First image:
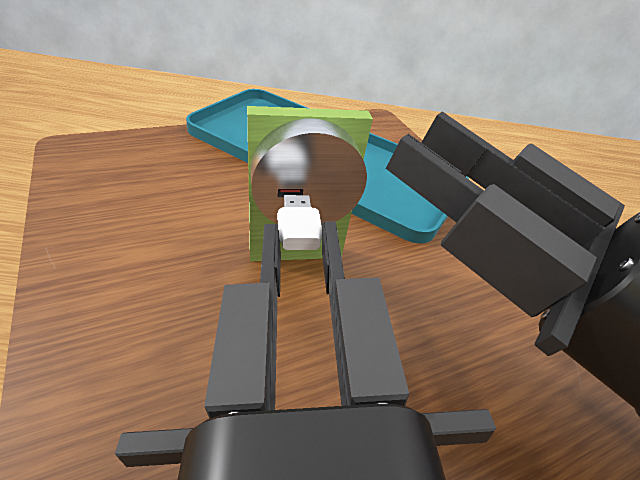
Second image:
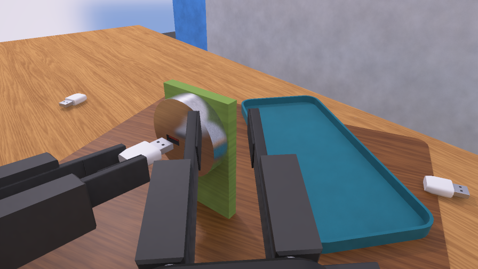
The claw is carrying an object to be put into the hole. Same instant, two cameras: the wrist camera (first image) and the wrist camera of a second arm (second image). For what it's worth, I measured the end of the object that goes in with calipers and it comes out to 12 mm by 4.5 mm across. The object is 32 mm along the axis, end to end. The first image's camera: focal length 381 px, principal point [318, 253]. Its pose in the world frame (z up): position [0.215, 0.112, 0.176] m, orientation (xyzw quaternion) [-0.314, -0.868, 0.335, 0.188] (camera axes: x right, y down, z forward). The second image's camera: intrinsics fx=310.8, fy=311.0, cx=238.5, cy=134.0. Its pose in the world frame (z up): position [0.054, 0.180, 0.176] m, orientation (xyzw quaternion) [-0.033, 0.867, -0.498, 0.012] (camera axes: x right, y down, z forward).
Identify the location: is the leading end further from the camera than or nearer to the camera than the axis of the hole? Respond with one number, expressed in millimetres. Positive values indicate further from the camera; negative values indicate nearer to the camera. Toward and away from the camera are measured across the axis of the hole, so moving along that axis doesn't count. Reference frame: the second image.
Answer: -2.5
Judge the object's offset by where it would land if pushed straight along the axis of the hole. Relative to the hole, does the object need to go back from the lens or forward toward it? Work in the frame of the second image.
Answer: Back from the lens, 2.5 mm.
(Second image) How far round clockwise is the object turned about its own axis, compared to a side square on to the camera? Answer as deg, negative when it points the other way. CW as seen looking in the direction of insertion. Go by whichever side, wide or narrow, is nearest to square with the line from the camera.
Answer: +36
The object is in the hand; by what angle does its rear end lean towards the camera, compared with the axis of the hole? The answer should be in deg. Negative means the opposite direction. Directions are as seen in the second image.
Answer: -2
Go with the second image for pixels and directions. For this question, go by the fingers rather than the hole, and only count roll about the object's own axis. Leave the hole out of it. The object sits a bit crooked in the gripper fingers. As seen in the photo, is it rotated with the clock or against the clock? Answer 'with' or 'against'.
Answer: with
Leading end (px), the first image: [296, 198]
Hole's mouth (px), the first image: [290, 193]
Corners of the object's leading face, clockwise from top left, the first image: [284, 194], [309, 195], [308, 202], [283, 202]
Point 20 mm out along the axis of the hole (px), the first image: [295, 219]
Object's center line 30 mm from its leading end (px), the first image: [301, 240]
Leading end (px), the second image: [167, 143]
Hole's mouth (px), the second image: [172, 140]
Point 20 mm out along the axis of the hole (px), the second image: [149, 152]
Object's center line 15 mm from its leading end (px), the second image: [149, 151]
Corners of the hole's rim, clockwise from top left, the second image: [166, 134], [178, 139], [179, 146], [167, 140]
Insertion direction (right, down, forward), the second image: [0.60, -0.40, 0.69]
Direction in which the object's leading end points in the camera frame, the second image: [0.64, -0.36, 0.67]
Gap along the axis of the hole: 6.2 mm
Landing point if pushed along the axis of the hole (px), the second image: [174, 139]
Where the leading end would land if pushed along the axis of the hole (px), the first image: [294, 191]
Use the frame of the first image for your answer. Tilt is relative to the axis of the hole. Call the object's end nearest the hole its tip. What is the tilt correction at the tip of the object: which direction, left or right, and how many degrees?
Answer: Left, 3°
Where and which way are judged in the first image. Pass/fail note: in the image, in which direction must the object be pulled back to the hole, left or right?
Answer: Left
